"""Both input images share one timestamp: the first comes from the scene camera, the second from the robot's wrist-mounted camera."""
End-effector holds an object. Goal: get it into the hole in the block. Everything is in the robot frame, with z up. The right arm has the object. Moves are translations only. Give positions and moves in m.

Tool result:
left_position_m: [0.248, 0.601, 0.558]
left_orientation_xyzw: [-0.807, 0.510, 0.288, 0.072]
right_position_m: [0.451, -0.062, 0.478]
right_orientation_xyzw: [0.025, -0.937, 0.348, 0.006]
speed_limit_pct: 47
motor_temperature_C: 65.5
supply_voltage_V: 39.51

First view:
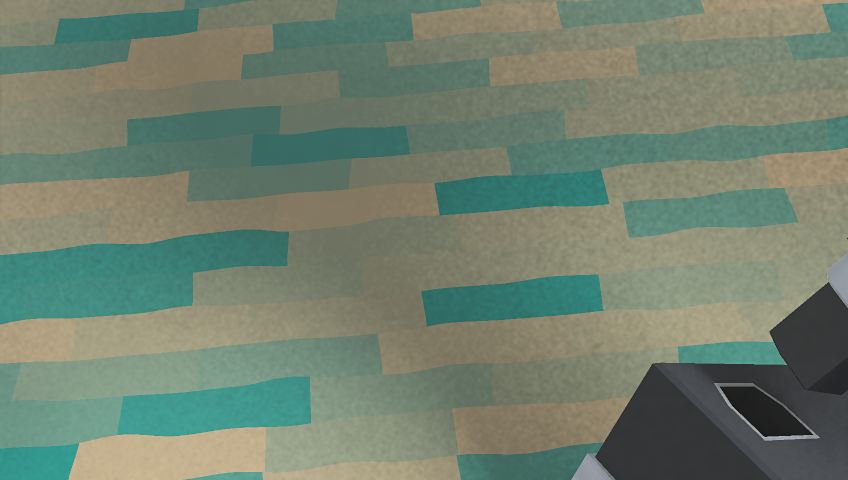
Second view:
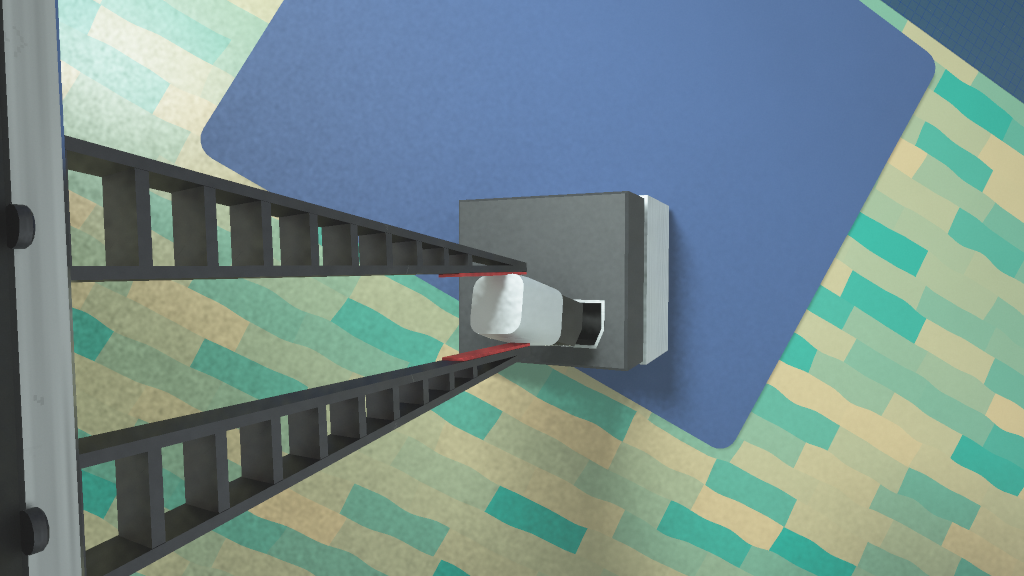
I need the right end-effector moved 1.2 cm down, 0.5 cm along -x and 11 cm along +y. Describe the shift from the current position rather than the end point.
[-0.005, 0.110, -0.012]
